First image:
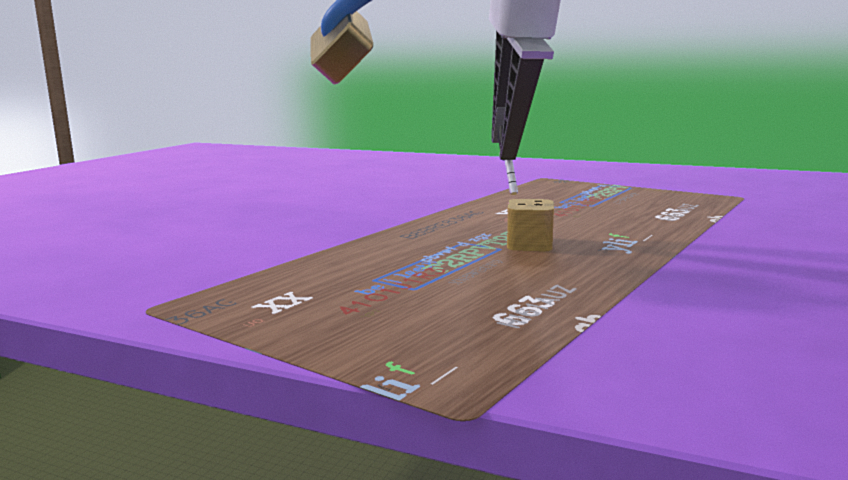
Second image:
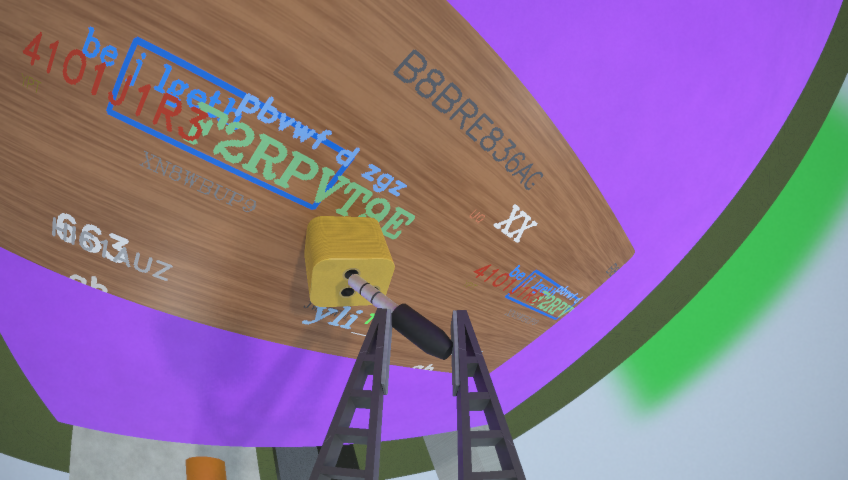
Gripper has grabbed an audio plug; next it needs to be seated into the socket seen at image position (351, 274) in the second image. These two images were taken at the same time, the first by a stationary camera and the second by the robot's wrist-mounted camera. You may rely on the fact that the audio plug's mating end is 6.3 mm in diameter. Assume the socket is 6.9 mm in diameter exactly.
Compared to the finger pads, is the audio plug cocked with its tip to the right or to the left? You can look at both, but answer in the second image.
left
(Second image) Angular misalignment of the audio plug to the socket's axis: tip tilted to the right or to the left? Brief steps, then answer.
Tip at [352, 278]
50 mm back along its center line: [435, 342]
If it were straight, that would be at [378, 376]
The difference has a component of 64.7 px to the right
At about 2.65 px/mm, that's 64.7 / 2.65 = 24.4 mm
Its back end leans asin(24.4 / 50) = 29° that way, so its tip points to the left
Answer: left
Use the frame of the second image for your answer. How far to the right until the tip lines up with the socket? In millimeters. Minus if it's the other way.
0.3
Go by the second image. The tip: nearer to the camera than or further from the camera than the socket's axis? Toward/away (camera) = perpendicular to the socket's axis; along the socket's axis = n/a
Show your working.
The second image: tip at [352, 278], socket at [351, 274]
The first image: tip at [514, 194], socket at [521, 204]
Let g be the gap along the axis, d the offset away from the second image's camera, and s the offset to the right in the second image
s ≈ -0.3 mm
In the second image it looks 2.0 mm out along the axis: 0.74 g + 0.67 d = 2.0
In the first image it looks -5.9 mm across the axis (right is positive): 0.95 d - 0.3 s = -5.9
Solving: g = 8.4 mm, d = -6.3 mm
Answer: nearer
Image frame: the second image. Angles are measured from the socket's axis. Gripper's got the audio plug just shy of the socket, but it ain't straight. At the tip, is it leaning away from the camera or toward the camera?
Away
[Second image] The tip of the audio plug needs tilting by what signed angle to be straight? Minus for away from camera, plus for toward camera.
+3°
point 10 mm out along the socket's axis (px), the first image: [521, 191]
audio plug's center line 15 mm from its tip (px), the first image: [511, 176]
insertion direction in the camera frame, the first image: [0.01, 0.97, 0.26]
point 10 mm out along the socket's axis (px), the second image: [355, 289]
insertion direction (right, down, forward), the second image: [-0.32, -0.67, 0.67]
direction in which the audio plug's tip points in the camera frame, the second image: [-0.74, -0.45, 0.51]
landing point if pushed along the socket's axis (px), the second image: [348, 265]
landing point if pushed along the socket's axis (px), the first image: [514, 204]
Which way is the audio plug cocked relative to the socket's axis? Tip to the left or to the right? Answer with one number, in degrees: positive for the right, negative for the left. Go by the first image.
10
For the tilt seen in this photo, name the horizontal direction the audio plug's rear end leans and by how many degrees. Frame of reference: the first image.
Left, 10°
